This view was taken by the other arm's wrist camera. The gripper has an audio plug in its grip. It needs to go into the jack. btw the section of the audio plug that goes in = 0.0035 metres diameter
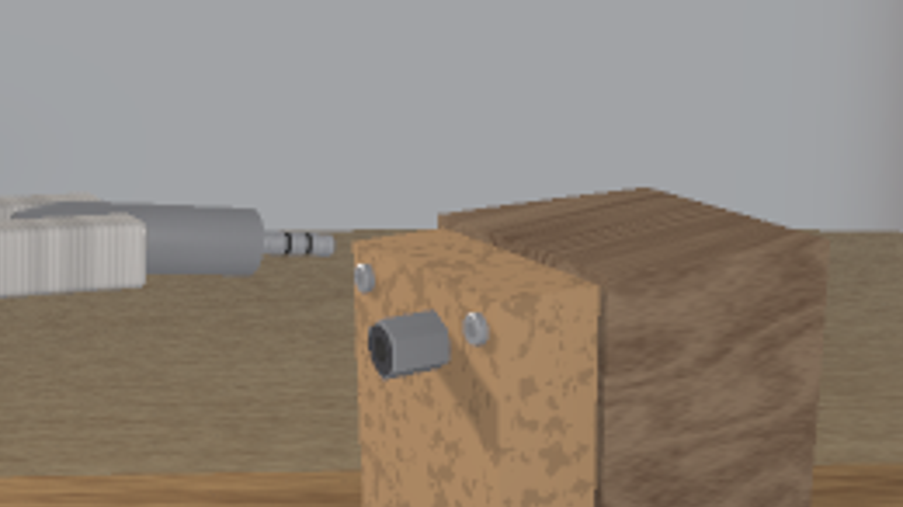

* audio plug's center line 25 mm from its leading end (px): x=182, y=239
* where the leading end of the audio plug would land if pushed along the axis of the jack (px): x=374, y=238
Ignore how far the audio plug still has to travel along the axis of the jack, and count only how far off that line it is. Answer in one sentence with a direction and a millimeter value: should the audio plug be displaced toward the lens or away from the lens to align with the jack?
It should be displaced 4.4 mm away from the lens.
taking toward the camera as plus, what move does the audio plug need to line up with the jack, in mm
-4.4 mm
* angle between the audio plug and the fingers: 5°
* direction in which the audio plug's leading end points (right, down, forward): [0.78, -0.05, 0.63]
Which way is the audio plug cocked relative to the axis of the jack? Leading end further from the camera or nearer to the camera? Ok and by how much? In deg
further, 3°
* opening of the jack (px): x=380, y=350
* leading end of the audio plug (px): x=331, y=245
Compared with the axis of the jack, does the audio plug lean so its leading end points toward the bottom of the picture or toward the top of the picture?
down
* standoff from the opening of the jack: 7.5 mm
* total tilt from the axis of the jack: 10°
